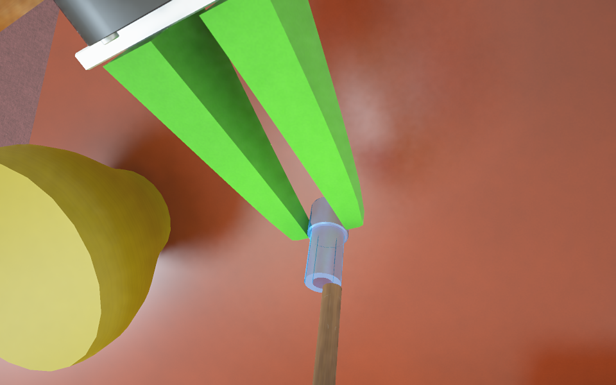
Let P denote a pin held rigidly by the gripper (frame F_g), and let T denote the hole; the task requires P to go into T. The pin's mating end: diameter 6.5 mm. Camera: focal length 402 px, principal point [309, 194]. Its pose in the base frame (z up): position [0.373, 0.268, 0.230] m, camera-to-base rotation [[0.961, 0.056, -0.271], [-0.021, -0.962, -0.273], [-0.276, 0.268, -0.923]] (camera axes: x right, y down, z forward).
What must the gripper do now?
Shift the pin 3.6 mm to the left and 11.9 mm further from the camera. Then guide it straight in.
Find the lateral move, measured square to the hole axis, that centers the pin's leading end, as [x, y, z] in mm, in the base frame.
[-5.6, -9.9, -5.0]
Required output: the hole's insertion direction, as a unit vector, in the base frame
[-0.12, 0.50, -0.86]
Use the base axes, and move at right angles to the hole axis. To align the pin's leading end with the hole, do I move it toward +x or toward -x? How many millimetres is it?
5.6 mm -x
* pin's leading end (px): [332, 288]
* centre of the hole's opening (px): [322, 283]
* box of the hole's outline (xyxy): [312, 277, 332, 288]
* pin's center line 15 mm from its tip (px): [328, 330]
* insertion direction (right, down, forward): [0.12, -0.72, 0.69]
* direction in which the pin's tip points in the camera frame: [0.12, -0.72, 0.69]
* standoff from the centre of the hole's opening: 8.8 mm
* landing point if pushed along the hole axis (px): [334, 266]
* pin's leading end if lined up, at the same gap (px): [320, 304]
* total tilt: 0.0°
